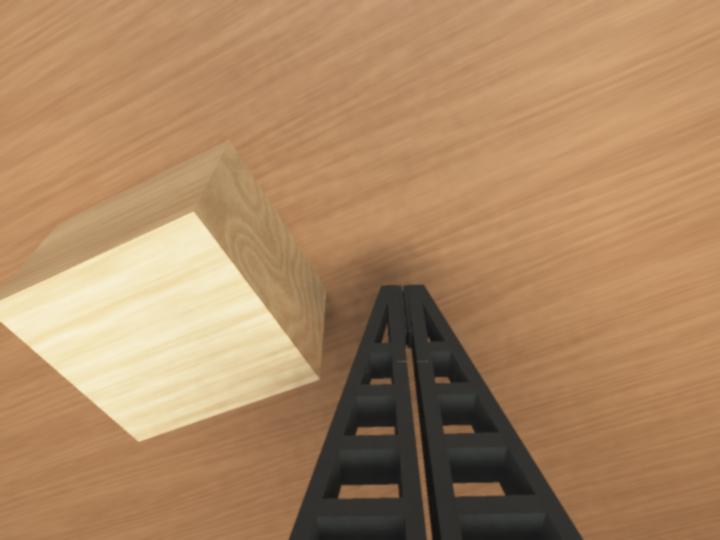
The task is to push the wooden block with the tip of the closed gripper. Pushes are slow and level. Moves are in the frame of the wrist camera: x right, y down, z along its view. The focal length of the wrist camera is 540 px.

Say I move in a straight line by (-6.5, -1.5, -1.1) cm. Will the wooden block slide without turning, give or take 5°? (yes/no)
no

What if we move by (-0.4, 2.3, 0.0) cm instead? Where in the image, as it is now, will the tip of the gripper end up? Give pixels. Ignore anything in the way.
(387, 378)

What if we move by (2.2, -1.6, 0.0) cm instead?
(483, 235)
